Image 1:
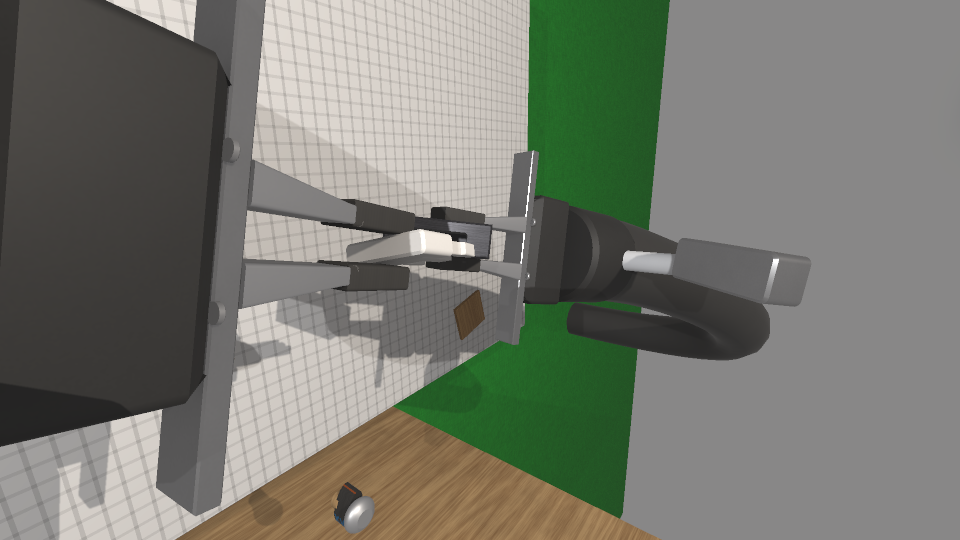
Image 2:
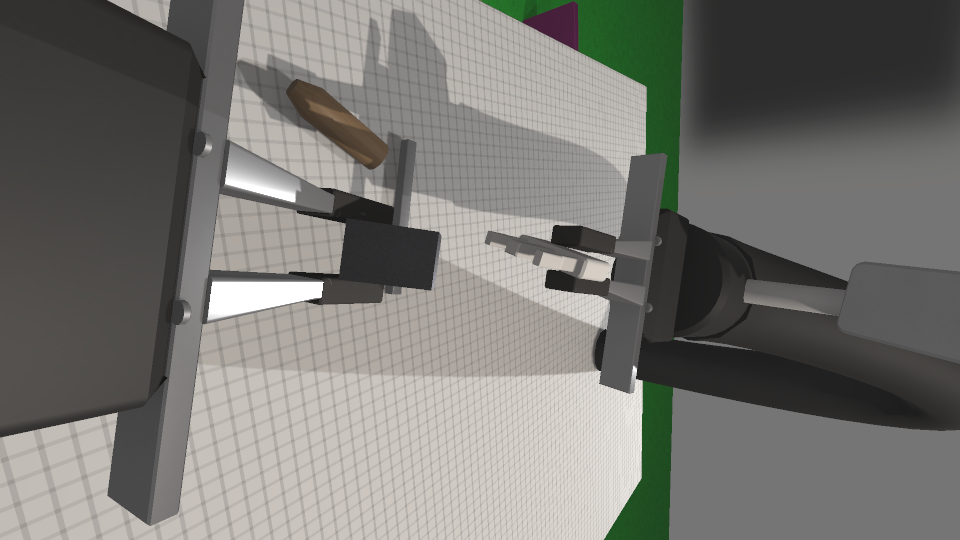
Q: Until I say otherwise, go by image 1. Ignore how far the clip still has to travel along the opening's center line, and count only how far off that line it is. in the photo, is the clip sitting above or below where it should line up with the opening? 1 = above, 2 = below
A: 2

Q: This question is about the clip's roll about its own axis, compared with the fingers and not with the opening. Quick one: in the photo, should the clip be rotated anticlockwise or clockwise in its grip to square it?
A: It should be rotated clockwise in its grip.

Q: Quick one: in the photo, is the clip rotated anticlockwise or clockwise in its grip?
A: It's rotated anticlockwise in its grip.

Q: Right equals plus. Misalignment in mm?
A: 6.8 mm

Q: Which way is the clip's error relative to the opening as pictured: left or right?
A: Right

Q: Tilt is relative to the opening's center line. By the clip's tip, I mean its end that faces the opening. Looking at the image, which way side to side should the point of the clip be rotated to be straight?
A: Left

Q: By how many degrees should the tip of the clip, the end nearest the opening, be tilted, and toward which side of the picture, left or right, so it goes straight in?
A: 32° to the left

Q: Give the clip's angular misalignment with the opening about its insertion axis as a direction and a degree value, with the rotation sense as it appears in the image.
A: anticlockwise 13 deg

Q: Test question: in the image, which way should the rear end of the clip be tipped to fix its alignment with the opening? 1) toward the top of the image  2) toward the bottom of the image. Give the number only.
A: 2

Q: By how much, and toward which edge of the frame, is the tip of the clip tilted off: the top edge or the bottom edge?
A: 4° toward the bottom edge
